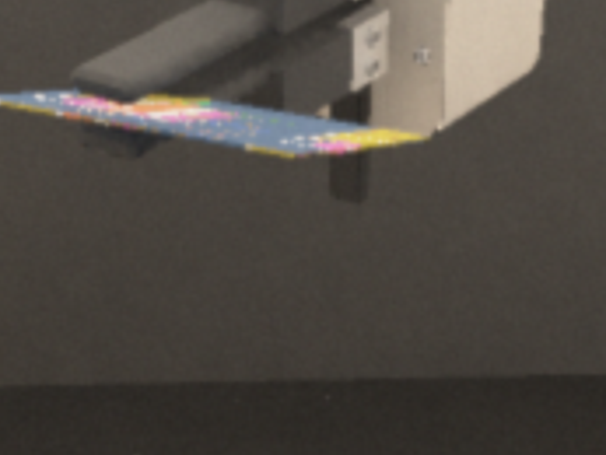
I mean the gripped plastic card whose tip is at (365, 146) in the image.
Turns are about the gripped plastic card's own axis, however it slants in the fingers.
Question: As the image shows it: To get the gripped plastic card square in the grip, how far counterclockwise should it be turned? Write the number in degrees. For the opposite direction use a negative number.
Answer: 17.2
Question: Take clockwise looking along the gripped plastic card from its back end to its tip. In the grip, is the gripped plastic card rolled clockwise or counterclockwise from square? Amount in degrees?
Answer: counterclockwise, 17.2 degrees
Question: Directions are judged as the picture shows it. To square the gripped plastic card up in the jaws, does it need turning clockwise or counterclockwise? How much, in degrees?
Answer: counterclockwise, 17.2 degrees
